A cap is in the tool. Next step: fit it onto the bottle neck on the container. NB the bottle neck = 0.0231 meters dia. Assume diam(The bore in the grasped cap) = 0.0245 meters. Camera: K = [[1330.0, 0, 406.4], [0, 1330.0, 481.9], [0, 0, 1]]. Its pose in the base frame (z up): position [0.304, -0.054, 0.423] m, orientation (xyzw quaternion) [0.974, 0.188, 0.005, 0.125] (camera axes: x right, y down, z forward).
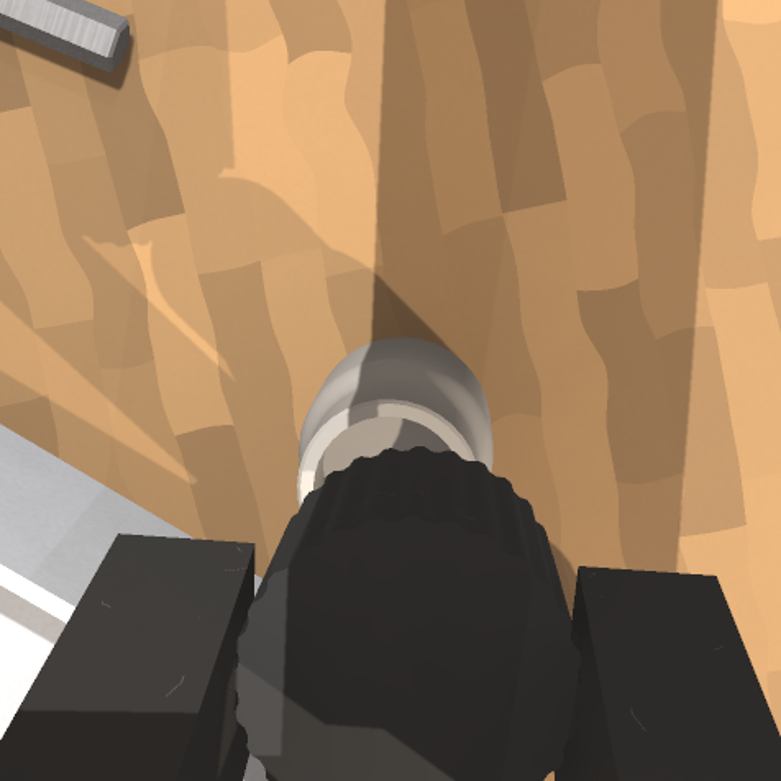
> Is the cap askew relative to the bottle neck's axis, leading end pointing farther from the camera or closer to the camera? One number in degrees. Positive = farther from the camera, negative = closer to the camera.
1
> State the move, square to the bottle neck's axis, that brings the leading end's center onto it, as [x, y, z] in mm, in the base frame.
[-4.9, 0.8, 0.0]
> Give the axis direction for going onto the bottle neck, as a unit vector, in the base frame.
[0.00, 0.00, -1.00]
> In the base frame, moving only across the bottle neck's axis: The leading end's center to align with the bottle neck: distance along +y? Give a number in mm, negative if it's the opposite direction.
0.8
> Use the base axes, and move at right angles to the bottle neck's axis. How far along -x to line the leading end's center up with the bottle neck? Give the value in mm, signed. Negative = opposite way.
4.9
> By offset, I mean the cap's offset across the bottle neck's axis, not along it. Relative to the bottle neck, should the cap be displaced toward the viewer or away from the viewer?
Toward the viewer
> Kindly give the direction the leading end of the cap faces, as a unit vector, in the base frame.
[0.00, -0.02, -1.00]
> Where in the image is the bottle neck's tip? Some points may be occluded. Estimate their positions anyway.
(388, 490)
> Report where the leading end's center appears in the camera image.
(415, 583)
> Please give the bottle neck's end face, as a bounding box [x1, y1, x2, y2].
[301, 404, 476, 574]
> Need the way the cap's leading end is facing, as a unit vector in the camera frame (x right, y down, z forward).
[0.03, -0.22, 0.97]
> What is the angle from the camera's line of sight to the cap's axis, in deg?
17
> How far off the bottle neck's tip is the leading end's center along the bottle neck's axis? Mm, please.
Unclear from nearly end-on: probably 16 to 34 mm. A side view would settle it.
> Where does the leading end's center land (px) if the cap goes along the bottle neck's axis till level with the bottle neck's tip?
(422, 510)
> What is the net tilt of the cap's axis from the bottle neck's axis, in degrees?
1
